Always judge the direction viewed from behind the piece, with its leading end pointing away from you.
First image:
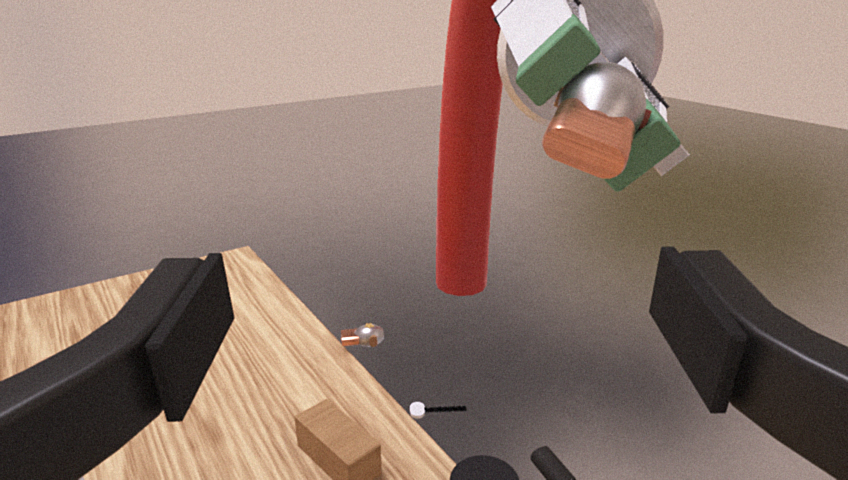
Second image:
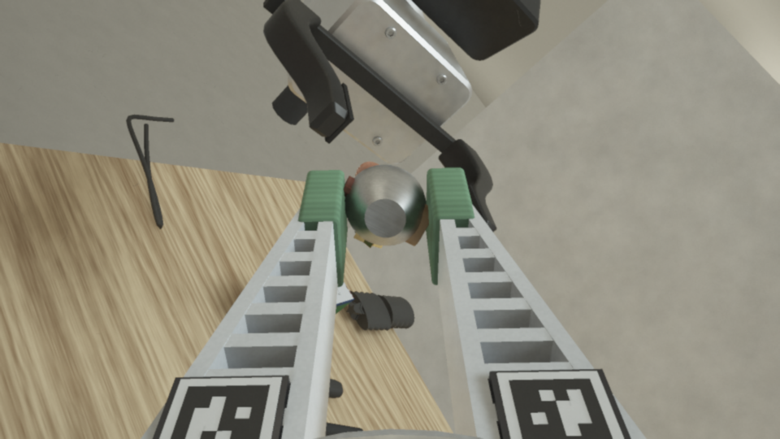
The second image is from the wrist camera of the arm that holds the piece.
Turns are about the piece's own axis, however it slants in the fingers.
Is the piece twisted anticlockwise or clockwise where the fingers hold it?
Clockwise
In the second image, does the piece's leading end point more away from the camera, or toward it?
Away
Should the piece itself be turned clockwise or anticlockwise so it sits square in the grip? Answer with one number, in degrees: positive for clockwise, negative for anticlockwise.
-28.9
